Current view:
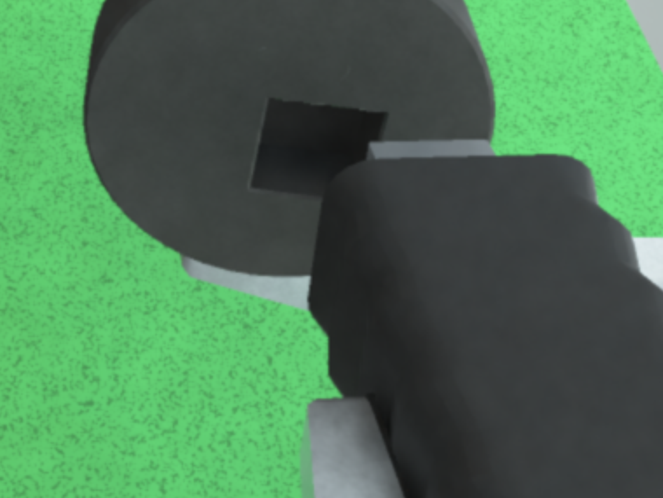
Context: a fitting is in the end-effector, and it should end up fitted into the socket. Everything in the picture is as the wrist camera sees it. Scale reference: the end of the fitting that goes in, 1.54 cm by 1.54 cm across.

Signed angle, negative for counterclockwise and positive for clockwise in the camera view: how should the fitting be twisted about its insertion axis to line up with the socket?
5°
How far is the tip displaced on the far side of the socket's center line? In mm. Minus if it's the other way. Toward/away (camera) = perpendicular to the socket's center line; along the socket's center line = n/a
-3.2
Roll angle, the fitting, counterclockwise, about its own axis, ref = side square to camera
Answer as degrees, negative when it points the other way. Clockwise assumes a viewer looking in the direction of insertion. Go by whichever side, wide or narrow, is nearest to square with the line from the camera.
-27
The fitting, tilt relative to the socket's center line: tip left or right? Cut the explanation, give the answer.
left
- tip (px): (417, 184)
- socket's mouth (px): (315, 153)
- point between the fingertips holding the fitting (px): (519, 412)
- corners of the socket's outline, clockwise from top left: (268, 100), (385, 114), (361, 204), (249, 189)
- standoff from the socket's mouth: 14.0 mm
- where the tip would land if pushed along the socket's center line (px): (402, 122)
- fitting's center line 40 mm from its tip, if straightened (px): (473, 422)
